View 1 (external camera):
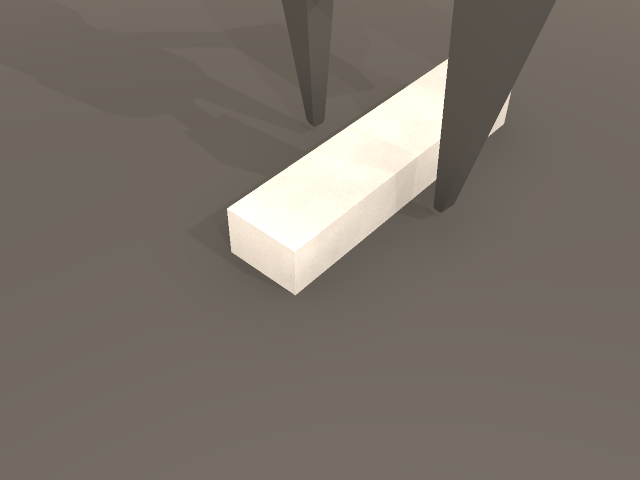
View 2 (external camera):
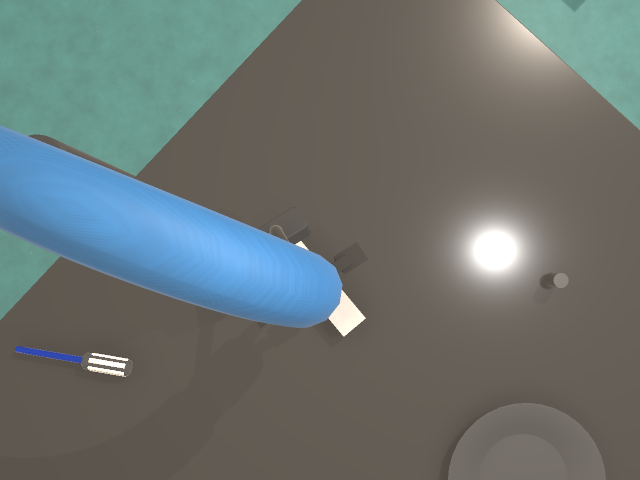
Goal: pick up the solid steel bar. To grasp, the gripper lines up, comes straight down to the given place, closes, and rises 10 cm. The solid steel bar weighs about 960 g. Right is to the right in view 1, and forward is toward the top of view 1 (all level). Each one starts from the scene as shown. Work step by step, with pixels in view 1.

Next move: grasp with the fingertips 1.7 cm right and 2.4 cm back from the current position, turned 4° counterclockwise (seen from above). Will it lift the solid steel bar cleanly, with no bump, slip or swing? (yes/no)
Open fingertips: (353, 159) and (493, 243)
Their height above the table: 0.6 cm
Way in: a finger hits the solid steel bar at (350, 130).
Answer: no

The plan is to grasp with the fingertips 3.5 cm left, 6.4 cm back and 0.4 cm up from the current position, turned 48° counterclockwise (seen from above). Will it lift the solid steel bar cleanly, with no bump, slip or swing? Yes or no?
Open fingertips: (193, 255) and (393, 260)
Their height above the table: 1.0 cm
Way in: clear.
The fingers overlap it by 1.3 cm from their tips.
They meet a corner or a slope.
That's too steep for friction to hold.
Answer: No

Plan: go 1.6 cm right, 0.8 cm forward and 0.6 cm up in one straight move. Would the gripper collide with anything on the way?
Path of the gripper's tip: (375, 162) to (410, 141)
Height above the table: 0.6 cm to 1.2 cm
Nothing is in the way.
Answer: No.

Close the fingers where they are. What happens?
Open fingertips: (319, 124) and (438, 205)
Their height above the table: 0.6 cm
Way in: clear.
The fingers overlap it by 1.7 cm from their tips.
Width at the pads: 3.5 cm
Once gripped, the pads press on it about 5° from head-on.
Weight: about 960 g
Center of mass: (383, 160), 0.1 cm horizontally from the middle of where it's gripped
The pads can hold that.
Answer: It's held firmly, and lifts cleanly.

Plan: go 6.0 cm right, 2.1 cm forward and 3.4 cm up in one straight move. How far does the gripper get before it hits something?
Path of the gripper's tip: (375, 162) to (516, 72)
Height above the table: 0.6 cm to 4.0 cm
Nothing is in the way.
Answer: All the way

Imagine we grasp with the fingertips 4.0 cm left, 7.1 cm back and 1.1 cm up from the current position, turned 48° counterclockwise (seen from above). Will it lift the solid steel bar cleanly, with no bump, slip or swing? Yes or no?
Open fingertips: (175, 256) and (383, 260)
Their height above the table: 1.7 cm
Way in: clear.
The fingers overlap it by 0.6 cm from their tips.
They meet a corner or a slope.
That's too steep for friction to hold.
Answer: No
